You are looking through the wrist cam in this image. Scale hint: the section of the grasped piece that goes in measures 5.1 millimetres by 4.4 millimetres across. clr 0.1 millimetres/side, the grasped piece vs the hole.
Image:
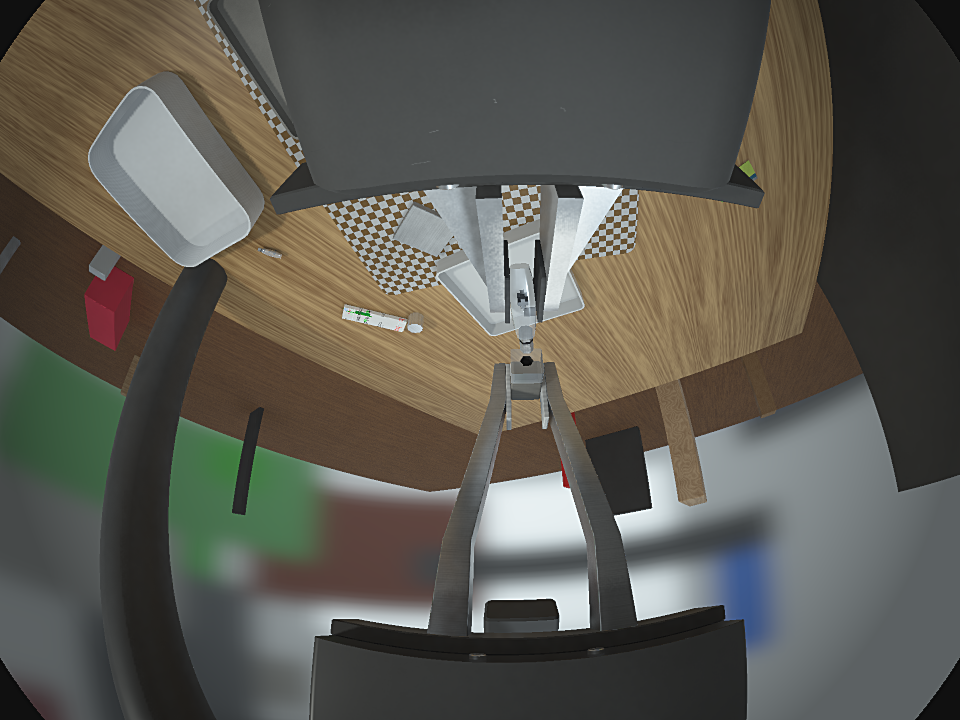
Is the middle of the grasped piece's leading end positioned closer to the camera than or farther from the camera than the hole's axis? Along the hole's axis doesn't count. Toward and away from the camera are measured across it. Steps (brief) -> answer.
Tip at x=527, y=350, hole at x=526, y=360
Gap along the axis ≈ 13.2 mm
Pushed straight in, it lands at x=525, y=369
Its miss has a component of 8.6 px closer to the camera
Scale that way ≈ 2.0 px/mm
Offset = 8.6 / 2.0 = 4.3 mm
Answer: closer
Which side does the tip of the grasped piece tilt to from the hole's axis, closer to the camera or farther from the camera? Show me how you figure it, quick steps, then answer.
If it were straight, the grasped piece would be seen about 37° from end-on
It's seen about 53° from end-on
Its rear end leans 53 - 37 = 16° farther from the camera, so its tip points closer to the camera
Answer: closer
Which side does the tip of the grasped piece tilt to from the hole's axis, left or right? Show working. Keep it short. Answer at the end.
Tip at x=527, y=350
30 mm back along its center line: x=520, y=278
If it were straight, that would be at x=530, y=292
The difference has a component of 10.9 px left
At about 3.1 px/mm, that's 10.9 / 3.1 = 3.5 mm
Its rear end leans asin(3.5 / 30) = 7° that way, so its tip points right
Answer: right
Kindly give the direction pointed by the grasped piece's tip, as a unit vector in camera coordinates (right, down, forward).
[0.14, 0.78, 0.61]
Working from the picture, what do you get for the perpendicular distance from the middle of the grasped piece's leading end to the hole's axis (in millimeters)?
4.3 mm
